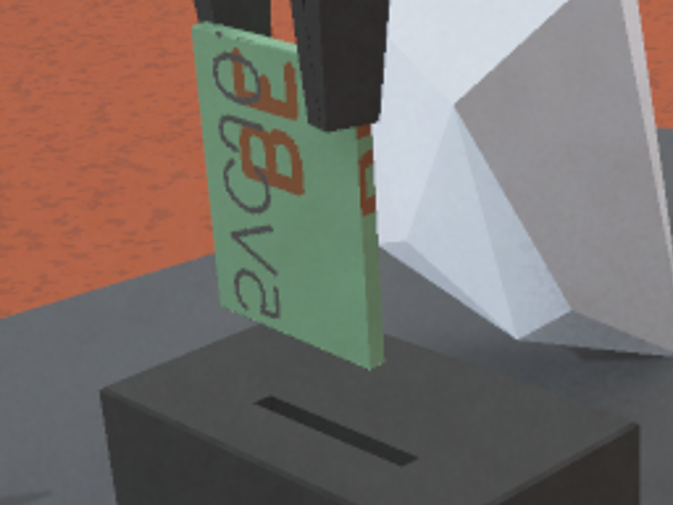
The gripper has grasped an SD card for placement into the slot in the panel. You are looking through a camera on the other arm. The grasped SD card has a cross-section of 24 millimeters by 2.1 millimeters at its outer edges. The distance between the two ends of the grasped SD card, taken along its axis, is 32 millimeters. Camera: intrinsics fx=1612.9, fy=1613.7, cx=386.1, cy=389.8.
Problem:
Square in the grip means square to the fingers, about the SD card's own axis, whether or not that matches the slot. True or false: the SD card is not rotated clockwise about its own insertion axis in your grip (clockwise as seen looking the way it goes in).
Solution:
True

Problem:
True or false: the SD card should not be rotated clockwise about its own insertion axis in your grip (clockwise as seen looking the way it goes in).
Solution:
False

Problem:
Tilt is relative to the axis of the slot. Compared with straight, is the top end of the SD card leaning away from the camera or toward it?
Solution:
Toward

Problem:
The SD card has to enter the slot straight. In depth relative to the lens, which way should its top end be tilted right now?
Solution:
Away from the lens

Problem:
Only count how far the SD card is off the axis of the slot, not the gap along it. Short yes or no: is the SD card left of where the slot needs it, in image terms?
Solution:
Yes

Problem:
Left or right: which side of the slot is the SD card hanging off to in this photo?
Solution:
left

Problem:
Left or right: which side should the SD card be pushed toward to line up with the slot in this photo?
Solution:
right
